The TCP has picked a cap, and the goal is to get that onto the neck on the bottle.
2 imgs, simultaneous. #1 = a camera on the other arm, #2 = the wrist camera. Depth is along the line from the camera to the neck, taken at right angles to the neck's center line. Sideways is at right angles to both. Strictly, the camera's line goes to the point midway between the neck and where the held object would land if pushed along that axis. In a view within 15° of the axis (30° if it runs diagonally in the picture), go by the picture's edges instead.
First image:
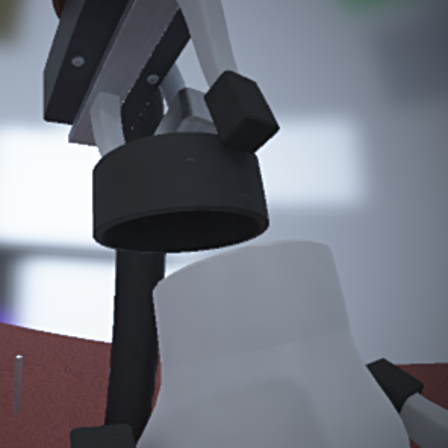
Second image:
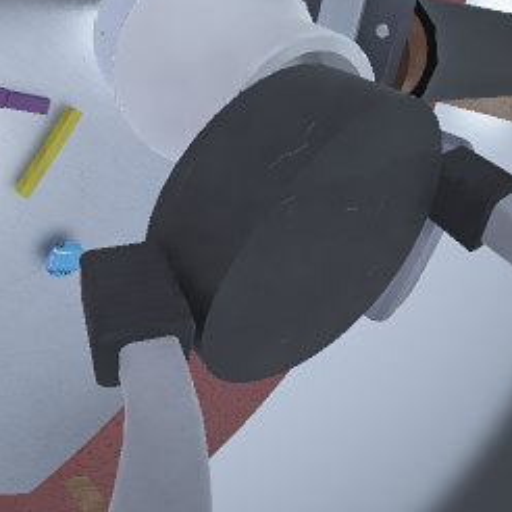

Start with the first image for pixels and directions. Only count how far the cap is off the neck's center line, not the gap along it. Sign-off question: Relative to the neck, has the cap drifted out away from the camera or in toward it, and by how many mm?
Out away from the camera, 10 mm

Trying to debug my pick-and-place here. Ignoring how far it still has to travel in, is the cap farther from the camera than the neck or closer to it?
Farther

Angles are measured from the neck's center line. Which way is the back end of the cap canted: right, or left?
It's canted right.

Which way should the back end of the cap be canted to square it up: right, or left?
It should be canted left.

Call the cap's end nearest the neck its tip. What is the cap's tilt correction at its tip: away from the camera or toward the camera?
The tip needs 8° toward the camera.

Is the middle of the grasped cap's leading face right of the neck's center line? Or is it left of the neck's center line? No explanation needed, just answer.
Left

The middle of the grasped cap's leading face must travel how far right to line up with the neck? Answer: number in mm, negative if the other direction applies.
12

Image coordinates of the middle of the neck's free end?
[242, 275]

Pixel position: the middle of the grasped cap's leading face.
[181, 236]

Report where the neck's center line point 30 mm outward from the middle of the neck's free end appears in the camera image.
[209, 155]

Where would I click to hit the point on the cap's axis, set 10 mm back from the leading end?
[178, 198]

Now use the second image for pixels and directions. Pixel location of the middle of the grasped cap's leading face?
[273, 203]

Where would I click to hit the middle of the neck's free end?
[304, 130]

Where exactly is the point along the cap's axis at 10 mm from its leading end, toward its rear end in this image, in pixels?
[315, 236]

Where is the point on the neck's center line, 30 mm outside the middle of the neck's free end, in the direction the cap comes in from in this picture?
[407, 214]

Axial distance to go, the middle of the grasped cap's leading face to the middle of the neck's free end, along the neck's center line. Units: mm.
15 mm

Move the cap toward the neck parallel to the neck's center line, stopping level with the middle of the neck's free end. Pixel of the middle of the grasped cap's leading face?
[233, 157]

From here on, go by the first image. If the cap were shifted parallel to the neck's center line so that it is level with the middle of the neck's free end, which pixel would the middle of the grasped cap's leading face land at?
[192, 296]
